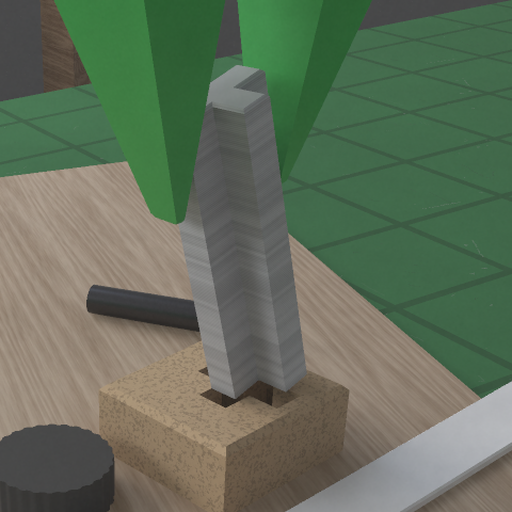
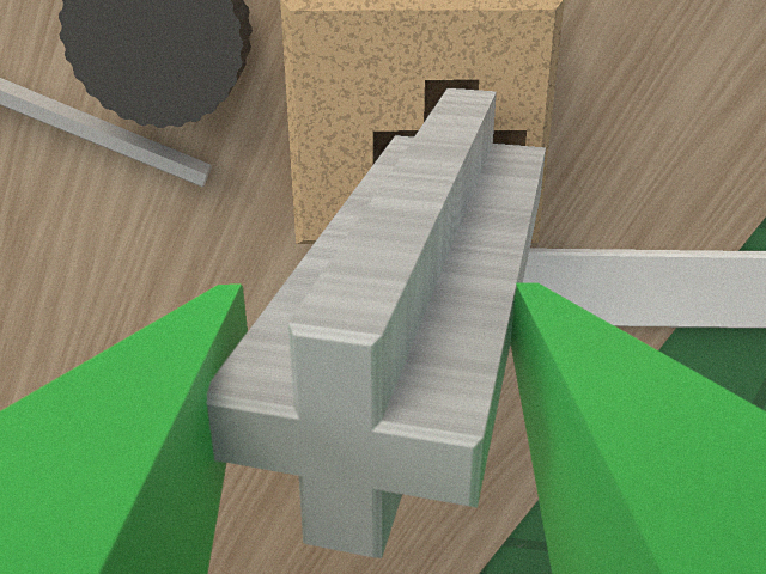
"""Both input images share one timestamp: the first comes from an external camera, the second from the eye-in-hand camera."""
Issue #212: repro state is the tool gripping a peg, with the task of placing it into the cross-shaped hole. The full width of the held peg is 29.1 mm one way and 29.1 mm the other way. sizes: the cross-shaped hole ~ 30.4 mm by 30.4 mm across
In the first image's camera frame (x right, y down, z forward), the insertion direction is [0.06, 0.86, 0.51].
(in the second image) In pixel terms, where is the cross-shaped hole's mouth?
(448, 155)

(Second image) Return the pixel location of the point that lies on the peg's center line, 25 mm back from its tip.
(445, 212)

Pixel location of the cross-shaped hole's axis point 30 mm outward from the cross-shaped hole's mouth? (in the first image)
(253, 289)

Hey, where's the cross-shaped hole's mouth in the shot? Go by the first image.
(248, 383)

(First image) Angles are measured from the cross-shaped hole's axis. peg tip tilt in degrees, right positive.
10

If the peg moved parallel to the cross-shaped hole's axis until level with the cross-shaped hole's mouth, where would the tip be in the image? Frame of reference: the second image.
(466, 155)

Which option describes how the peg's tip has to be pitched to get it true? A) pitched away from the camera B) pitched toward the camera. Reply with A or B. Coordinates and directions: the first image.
B

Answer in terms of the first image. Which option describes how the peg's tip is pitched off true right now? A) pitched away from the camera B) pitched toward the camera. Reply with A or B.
A

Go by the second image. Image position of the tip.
(468, 162)

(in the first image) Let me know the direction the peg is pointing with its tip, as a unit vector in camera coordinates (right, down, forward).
[0.27, 0.75, 0.61]

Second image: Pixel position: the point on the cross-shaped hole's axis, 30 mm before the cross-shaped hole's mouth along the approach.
(463, 219)

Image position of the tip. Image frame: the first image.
(257, 368)

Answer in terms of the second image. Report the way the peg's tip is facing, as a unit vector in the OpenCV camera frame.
[0.24, -0.47, 0.85]

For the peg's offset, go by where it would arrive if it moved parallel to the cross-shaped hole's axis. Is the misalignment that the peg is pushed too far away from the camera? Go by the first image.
Yes

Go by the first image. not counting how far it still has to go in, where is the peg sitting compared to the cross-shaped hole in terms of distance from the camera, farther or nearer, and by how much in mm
farther, 3 mm

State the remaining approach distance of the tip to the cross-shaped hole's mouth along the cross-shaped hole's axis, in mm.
4 mm

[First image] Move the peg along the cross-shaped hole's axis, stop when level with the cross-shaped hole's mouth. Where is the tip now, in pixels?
(256, 379)

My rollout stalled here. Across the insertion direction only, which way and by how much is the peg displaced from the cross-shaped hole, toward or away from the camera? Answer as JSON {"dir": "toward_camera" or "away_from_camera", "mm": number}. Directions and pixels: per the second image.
{"dir": "away_from_camera", "mm": 1}

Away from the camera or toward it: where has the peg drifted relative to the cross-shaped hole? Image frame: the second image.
Away from it
